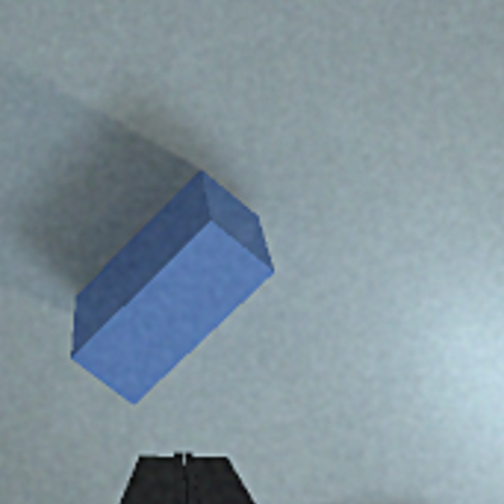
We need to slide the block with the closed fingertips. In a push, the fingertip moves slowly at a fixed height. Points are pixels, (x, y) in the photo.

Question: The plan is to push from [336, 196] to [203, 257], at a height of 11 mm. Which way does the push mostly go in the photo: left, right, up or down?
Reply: left

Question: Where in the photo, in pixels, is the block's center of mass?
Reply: [168, 284]

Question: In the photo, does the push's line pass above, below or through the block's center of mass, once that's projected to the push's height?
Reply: Through it

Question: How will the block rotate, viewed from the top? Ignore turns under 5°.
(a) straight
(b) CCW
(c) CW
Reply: a
